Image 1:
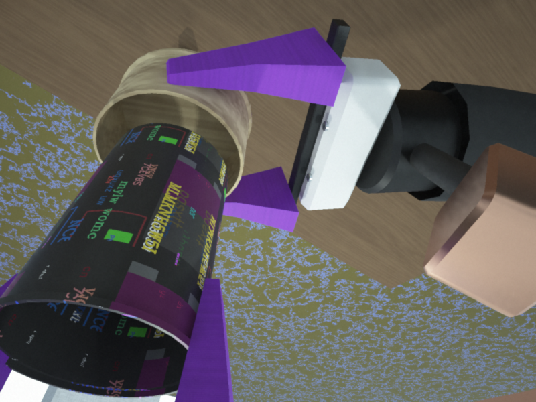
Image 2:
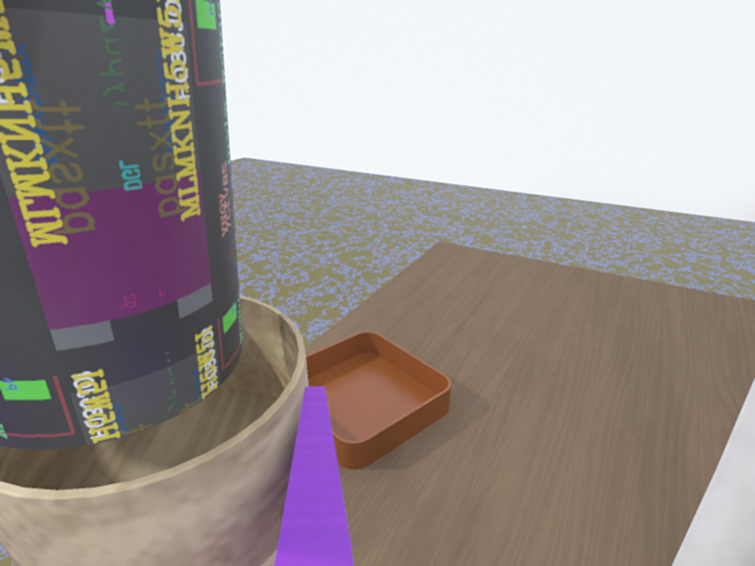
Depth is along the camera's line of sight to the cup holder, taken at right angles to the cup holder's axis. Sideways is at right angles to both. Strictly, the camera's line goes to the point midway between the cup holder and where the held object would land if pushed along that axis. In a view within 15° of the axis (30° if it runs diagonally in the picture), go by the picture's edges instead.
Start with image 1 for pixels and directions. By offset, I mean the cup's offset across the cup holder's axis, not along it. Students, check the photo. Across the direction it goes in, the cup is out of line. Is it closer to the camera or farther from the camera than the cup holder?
Farther
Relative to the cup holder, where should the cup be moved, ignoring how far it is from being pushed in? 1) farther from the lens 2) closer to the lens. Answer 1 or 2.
2
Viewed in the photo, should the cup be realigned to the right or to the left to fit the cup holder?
Left
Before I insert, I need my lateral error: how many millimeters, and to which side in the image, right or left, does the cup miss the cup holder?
3.1 mm, right
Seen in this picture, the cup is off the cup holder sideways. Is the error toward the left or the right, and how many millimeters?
Toward the right, 3.1 mm
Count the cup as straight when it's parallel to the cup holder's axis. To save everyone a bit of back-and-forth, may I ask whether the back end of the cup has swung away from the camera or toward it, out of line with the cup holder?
Toward
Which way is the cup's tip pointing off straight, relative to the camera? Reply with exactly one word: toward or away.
away
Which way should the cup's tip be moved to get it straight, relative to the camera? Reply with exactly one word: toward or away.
toward
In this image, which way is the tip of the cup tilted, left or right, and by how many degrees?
Right, 2 degrees
